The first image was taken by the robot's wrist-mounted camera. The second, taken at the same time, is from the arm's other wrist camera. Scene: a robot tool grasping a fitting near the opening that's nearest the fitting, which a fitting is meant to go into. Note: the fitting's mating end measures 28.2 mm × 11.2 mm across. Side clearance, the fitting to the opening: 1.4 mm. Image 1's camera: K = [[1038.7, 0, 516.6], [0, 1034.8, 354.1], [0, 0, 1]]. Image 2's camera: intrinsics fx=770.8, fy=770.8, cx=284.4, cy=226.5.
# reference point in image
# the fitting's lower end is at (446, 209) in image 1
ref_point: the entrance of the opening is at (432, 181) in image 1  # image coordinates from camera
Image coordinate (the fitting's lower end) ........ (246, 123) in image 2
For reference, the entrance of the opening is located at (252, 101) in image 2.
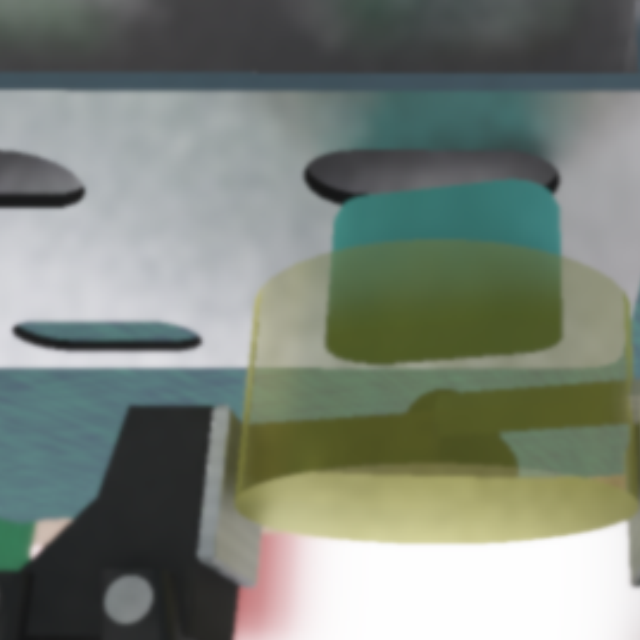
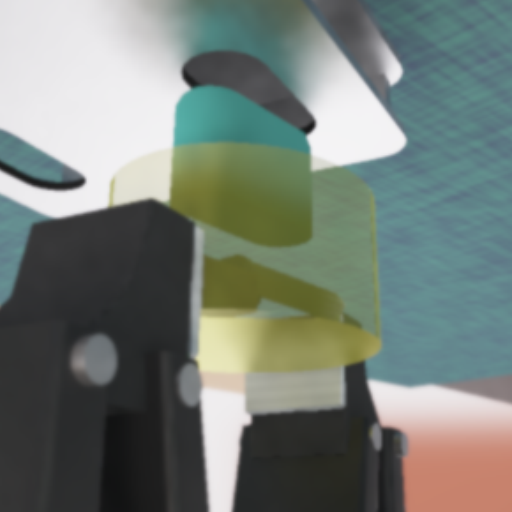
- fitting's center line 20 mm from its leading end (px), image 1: (441, 361)
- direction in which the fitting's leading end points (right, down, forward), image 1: [0.00, -0.93, 0.36]
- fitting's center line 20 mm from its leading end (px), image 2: (244, 235)
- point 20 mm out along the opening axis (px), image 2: (250, 214)
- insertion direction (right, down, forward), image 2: [0.01, -0.93, 0.36]
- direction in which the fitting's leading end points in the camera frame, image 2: [0.00, -0.93, 0.36]
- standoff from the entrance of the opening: 3 mm
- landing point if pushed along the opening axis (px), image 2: (247, 108)
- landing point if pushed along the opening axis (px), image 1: (446, 189)

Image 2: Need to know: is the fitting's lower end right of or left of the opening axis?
left

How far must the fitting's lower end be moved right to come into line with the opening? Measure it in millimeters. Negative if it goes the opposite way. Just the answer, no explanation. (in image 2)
+1

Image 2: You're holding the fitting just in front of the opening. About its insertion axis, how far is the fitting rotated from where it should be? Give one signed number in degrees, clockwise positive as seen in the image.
-13°

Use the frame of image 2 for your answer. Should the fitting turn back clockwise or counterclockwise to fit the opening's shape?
clockwise

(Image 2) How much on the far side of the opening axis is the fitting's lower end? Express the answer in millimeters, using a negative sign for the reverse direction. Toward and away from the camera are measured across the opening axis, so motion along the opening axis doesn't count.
+2

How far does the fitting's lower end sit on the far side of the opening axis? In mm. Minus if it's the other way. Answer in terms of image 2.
+2

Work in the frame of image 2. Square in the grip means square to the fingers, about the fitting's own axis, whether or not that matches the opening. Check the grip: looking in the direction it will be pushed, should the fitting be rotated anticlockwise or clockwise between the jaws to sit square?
It should be rotated clockwise between the jaws.

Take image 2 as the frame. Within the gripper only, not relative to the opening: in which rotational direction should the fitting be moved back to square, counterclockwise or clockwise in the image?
Clockwise

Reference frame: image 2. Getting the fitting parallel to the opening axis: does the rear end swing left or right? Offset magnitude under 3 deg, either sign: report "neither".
neither

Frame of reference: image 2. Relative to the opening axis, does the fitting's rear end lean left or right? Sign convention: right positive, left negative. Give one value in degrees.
0
